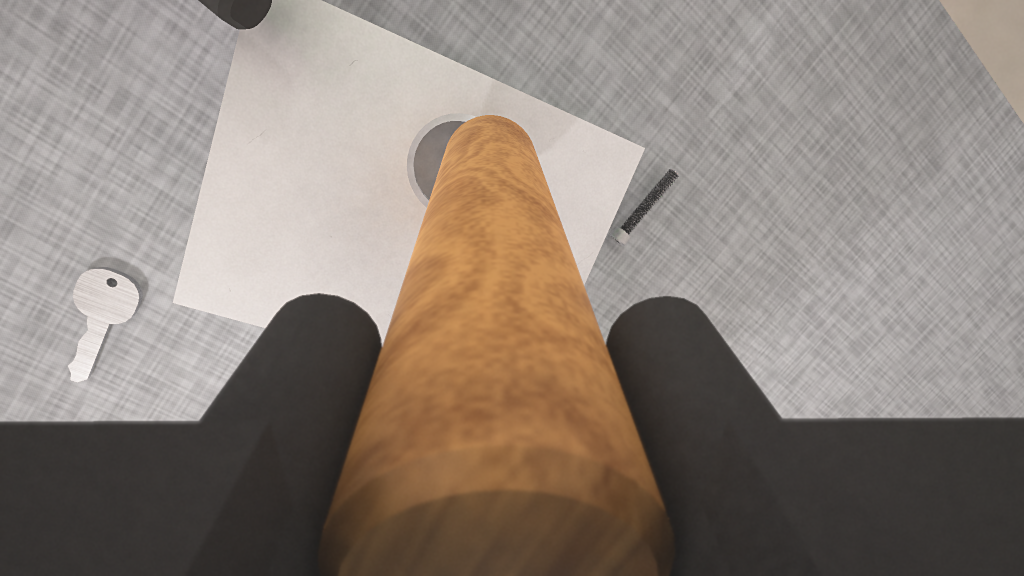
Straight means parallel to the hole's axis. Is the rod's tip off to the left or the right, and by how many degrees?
The right, 8°
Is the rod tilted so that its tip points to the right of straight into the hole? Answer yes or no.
yes
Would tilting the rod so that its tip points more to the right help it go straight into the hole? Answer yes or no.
no
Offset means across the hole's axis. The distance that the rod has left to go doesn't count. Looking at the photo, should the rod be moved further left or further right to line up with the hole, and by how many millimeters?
Further left, 8.5 mm
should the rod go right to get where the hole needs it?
no
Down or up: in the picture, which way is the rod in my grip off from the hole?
up
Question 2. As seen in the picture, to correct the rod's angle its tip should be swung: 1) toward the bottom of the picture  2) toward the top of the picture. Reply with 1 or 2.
1
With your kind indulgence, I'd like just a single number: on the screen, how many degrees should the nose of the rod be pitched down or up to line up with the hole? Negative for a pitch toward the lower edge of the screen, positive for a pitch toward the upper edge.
-11°
